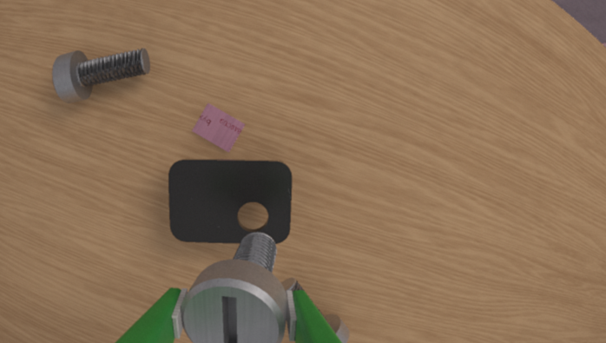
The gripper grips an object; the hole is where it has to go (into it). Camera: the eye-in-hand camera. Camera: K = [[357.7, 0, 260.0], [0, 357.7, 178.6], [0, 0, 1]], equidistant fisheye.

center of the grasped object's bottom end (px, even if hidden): [258, 248]
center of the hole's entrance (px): [252, 217]
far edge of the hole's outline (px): [252, 232]
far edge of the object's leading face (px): [258, 264]
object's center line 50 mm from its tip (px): [240, 299]
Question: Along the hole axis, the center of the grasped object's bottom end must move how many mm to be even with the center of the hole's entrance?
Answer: Unclear at this size: about 33 to 58 mm. A closer look would help.
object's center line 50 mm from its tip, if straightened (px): [259, 292]
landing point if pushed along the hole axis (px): [257, 221]
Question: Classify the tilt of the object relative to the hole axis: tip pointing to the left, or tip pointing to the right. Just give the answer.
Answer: right
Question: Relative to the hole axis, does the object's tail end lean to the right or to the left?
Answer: left
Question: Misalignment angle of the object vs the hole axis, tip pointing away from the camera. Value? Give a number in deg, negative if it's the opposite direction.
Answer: -4
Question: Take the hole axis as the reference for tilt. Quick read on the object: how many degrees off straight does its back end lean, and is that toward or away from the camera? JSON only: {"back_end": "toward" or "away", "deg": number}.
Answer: {"back_end": "away", "deg": 4}
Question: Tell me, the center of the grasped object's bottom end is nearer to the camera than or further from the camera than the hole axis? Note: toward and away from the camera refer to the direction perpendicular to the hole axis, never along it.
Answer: further
